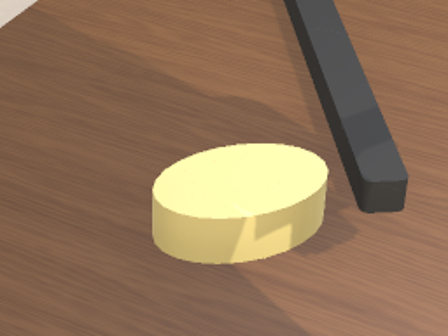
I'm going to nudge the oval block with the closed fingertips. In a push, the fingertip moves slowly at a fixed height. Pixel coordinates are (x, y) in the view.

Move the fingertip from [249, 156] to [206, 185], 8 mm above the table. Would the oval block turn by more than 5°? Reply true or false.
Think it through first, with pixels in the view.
In the view, it goes mostly left.
The center of mass is at [240, 201]. Projected to the push's height, it's at [239, 208].
The push's line passes above the center of mass.
Pushing left, above the center of mass, turns it counterclockwise.
Answer: true
